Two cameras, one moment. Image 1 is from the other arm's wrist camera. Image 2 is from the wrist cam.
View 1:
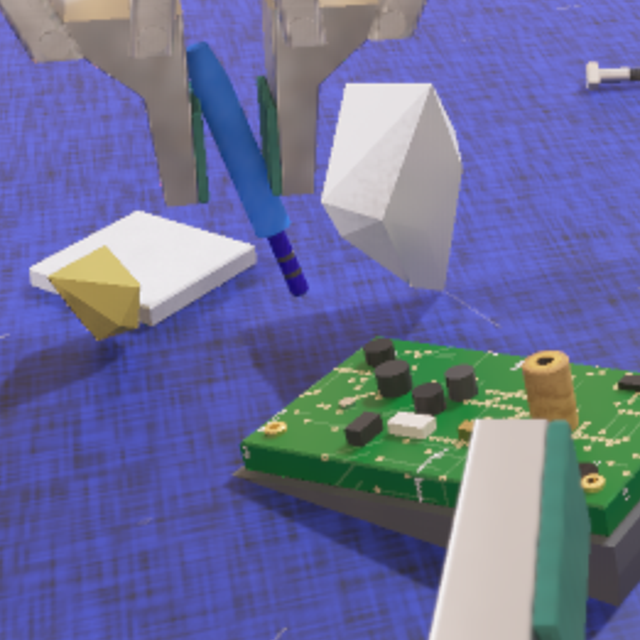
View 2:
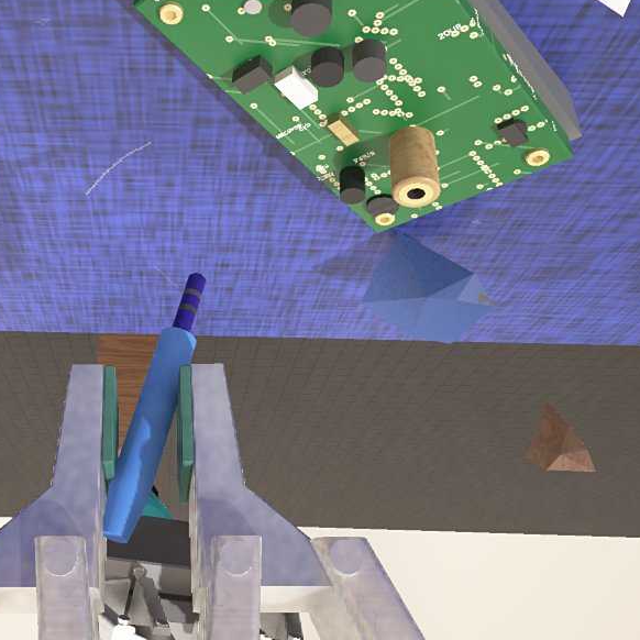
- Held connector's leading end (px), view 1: (301, 293)
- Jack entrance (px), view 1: (544, 360)
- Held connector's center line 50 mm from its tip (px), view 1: (196, 51)
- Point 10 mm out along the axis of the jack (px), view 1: (537, 316)
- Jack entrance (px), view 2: (415, 193)
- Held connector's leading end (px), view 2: (198, 276)
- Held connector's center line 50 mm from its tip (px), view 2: (115, 532)
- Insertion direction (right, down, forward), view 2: [0.14, -0.80, 0.58]
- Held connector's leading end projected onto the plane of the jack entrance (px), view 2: (210, 171)
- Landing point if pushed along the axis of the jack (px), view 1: (330, 418)
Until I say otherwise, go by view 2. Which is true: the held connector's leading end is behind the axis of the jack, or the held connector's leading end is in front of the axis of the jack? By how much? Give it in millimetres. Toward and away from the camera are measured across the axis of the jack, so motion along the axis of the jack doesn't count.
In front, 7.1 mm
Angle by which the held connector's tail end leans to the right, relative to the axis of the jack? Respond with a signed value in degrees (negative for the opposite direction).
-8.8
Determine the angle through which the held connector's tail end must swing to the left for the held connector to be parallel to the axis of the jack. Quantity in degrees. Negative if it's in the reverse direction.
-8.8
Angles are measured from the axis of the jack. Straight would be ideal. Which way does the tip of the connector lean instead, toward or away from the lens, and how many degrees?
Away from the lens, 2.3°
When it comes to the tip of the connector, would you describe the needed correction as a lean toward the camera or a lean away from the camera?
Toward
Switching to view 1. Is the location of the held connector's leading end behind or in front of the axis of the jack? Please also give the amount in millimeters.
In front, 3.7 mm
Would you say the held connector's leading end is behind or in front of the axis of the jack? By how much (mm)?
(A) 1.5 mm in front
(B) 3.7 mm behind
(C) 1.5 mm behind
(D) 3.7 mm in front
D
